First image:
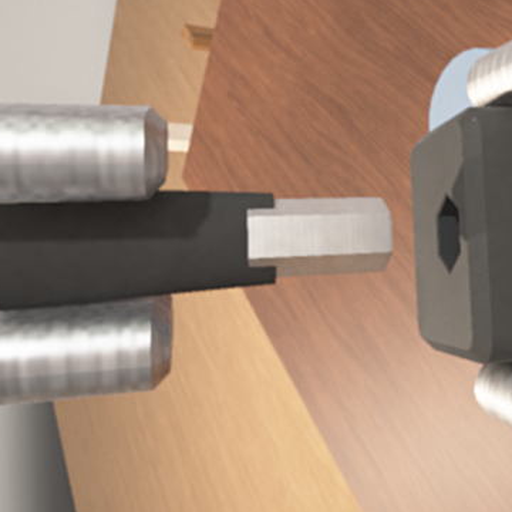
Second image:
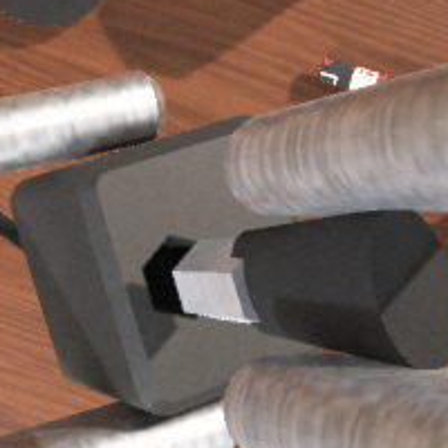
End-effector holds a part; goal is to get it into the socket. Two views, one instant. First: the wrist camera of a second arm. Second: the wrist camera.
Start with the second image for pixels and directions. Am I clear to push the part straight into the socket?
Yes. It's lined up and straight, so slide it straight in.
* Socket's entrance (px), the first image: (447, 233)
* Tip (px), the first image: (384, 234)
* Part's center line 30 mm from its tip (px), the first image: (107, 244)
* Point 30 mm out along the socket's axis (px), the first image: (188, 242)
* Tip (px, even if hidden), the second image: (209, 280)
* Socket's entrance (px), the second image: (182, 277)
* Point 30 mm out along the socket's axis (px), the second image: (304, 282)
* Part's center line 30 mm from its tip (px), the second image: (349, 286)
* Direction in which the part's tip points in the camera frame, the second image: [-0.36, 0.03, 0.93]
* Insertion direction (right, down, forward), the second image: [-0.36, 0.03, 0.93]
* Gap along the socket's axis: 8 mm
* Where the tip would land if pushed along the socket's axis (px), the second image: (182, 278)
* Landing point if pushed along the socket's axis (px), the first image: (447, 232)
